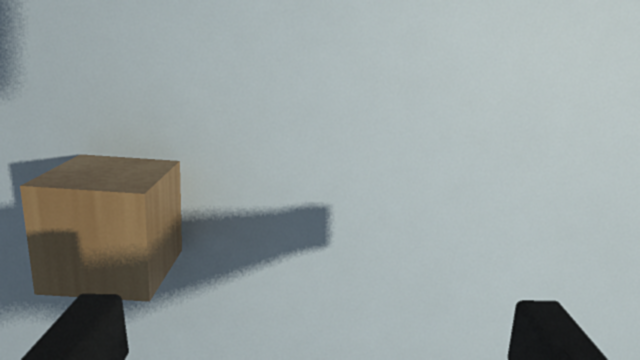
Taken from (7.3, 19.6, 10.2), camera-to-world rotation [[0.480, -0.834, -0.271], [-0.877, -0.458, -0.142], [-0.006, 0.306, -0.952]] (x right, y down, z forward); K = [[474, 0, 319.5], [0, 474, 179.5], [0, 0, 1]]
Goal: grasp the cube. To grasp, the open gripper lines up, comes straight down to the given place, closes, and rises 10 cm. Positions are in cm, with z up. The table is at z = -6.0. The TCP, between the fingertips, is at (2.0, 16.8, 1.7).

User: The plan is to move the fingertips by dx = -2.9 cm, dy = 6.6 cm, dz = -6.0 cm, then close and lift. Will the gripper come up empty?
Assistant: No.
